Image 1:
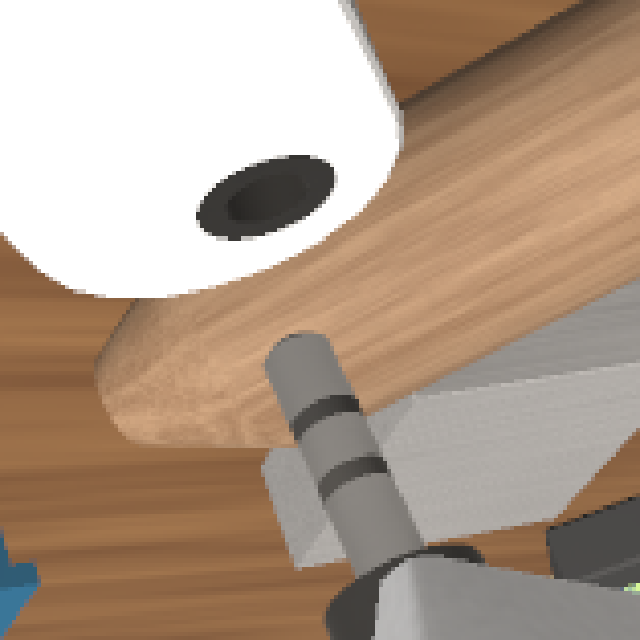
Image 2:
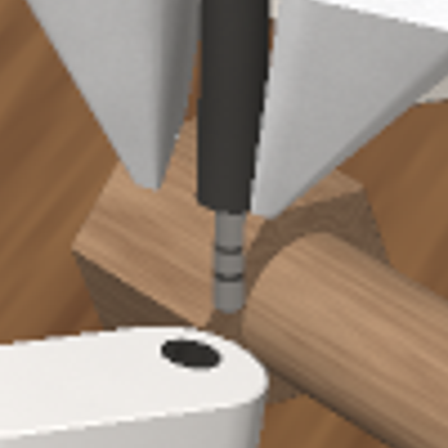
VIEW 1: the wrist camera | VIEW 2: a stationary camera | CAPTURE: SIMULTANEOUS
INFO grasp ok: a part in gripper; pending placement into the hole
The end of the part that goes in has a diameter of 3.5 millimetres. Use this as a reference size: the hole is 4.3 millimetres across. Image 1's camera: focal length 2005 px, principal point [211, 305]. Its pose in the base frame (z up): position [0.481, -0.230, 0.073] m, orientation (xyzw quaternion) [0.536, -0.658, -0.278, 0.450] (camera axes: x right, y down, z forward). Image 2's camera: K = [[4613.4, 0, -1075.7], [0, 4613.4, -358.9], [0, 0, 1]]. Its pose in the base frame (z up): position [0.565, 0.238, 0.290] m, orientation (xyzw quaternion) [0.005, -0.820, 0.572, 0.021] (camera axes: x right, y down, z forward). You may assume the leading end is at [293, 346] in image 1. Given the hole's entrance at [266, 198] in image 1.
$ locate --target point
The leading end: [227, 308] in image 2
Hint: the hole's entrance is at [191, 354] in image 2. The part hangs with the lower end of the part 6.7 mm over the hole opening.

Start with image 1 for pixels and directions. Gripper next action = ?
Swing the part's back end 4 degrees to the left and 5 degrees away from the viewer, pivoting on its leading end. Shift the part 1.3 mm to the right and 3.0 mm toward the viewer. Then push it straight in.
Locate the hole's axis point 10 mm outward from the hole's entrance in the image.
[331, 373]
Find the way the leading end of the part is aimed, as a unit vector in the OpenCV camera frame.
[-0.34, -0.78, 0.52]
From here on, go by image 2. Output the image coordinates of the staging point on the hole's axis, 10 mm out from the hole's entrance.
[202, 279]
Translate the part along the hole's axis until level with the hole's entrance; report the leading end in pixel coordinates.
[219, 358]
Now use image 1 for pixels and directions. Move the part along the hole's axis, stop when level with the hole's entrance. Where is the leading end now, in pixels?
[251, 234]
